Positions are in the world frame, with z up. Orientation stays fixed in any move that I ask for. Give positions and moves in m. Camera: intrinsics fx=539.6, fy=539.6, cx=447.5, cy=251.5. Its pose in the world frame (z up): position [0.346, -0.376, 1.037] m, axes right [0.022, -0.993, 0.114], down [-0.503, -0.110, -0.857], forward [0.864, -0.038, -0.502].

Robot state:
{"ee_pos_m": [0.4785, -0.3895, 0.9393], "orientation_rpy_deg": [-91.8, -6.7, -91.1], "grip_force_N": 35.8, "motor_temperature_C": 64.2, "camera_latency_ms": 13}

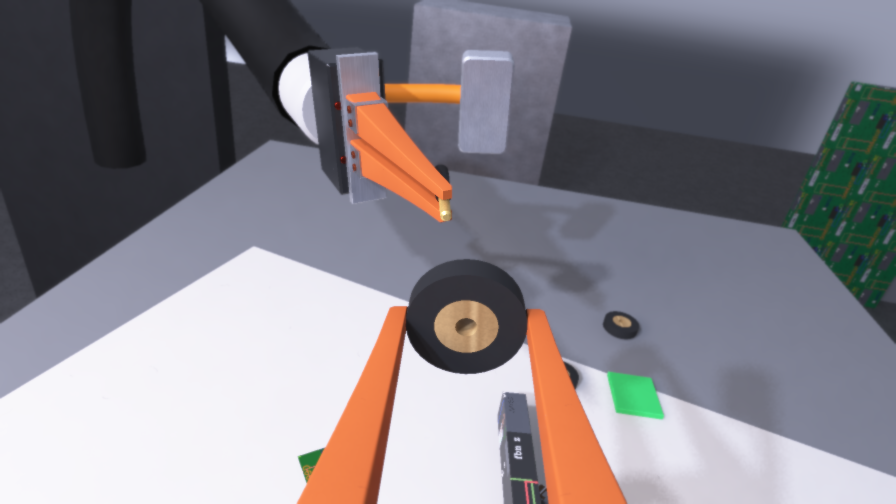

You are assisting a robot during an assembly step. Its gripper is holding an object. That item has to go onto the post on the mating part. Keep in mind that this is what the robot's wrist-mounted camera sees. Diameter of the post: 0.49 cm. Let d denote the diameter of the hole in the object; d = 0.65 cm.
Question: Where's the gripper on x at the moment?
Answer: 0.4785 m
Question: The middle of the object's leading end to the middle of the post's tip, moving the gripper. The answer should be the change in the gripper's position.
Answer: [0.0708, 0.0076, -0.0049]
